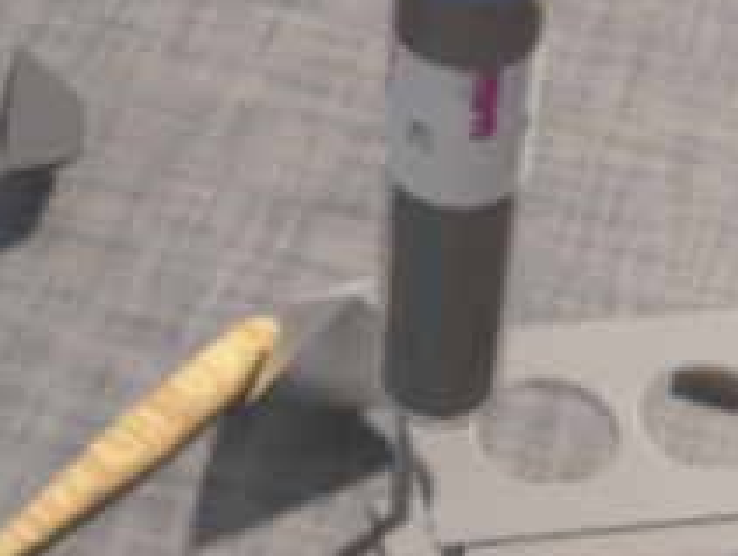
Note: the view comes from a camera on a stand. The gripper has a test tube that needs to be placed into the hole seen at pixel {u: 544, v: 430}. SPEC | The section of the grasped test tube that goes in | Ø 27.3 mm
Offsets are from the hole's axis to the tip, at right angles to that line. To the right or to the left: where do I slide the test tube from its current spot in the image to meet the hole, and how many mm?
To the right, 23.9 mm
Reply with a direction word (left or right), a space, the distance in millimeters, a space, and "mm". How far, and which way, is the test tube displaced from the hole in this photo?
left 23.9 mm
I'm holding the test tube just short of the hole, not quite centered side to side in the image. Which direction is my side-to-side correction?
Rightward.
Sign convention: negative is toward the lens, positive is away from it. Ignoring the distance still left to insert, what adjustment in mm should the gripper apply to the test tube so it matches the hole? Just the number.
7.0
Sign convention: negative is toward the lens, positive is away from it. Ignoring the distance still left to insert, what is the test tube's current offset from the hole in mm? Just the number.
-7.0
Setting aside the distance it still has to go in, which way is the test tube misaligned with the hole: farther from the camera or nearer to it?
Nearer
